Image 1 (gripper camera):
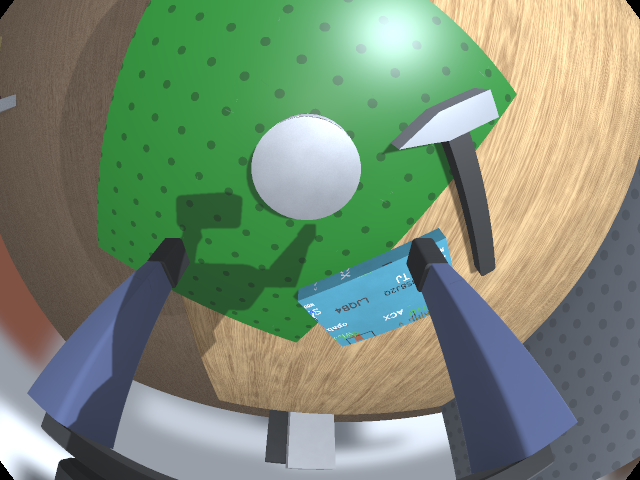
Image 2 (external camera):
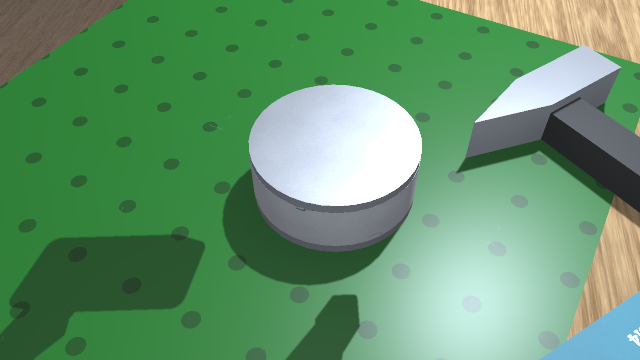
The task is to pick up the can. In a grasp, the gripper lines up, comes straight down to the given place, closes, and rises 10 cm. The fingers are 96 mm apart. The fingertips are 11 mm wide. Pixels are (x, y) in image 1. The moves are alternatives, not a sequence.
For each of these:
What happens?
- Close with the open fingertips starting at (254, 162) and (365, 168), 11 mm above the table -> It's held firmly, and lifts cleanly.
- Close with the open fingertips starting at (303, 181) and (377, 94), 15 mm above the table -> A finger hits the can on the way in.
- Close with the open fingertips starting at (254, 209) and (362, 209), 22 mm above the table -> It slips out as the fingers close.
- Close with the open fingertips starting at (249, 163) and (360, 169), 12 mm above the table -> It's held firmly, and lifts cleanly.
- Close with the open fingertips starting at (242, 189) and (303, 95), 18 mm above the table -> It slips out as the fingers close.
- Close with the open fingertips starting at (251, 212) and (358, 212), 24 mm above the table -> A finger catches its edge, and pushes it aside.
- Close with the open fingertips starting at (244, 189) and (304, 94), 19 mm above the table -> It slips out as the fingers close.
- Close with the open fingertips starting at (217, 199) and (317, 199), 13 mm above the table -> A finger hits the can on the way in.
